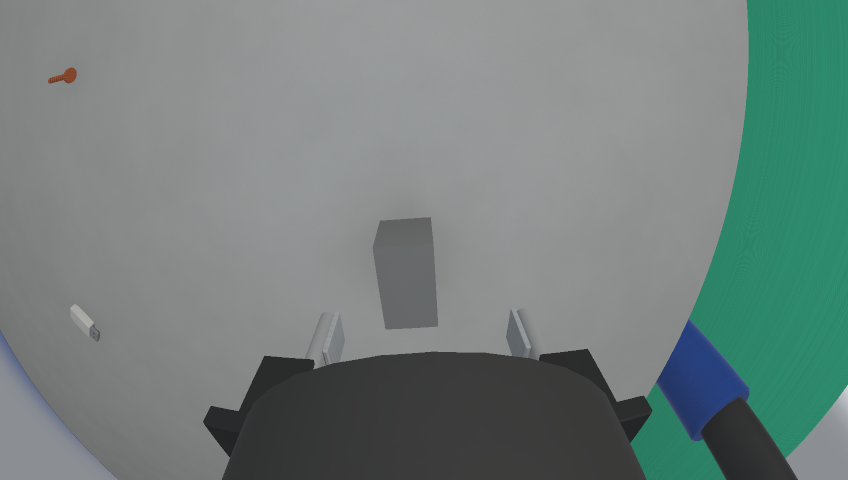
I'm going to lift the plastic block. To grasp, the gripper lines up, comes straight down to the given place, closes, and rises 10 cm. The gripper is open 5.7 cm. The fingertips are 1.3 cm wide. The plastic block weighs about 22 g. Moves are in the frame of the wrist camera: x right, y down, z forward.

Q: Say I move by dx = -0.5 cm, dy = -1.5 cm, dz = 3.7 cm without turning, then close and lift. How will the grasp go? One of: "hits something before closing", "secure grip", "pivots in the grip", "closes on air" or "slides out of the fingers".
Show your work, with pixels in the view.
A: Open fingertips: (350, 273) and (477, 271)
Their height above the table: 1.1 cm
Way in: clear.
The fingers overlap it by 1.7 cm from their tips.
Width at the pads: 2.2 cm
Once gripped, the pads press on it head-on.
Weight: about 22 g
Center of mass: (408, 272), 0.2 cm horizontally from the middle of where it's gripped
The pads can hold that.
Answer: secure grip
